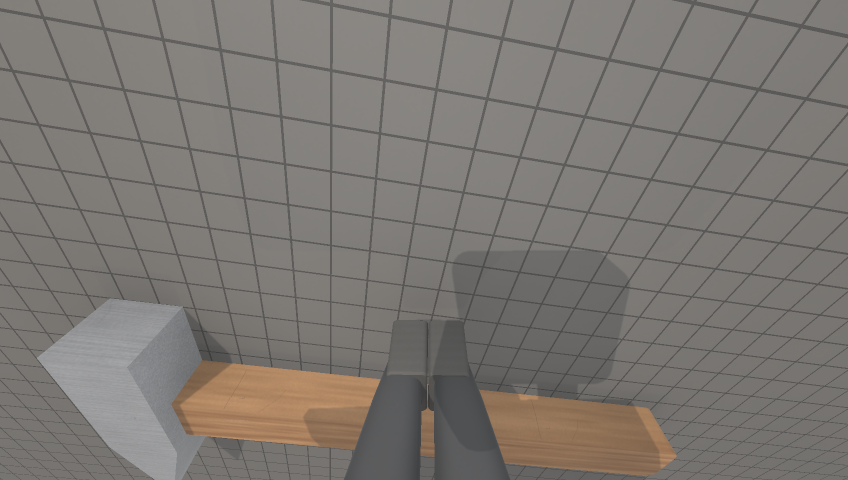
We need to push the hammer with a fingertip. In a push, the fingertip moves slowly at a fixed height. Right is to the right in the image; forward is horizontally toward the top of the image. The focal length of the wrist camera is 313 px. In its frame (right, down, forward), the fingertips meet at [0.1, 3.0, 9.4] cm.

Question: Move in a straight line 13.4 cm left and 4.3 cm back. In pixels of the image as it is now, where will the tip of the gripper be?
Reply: [76, 409]

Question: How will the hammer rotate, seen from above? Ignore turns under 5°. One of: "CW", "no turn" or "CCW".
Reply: CCW
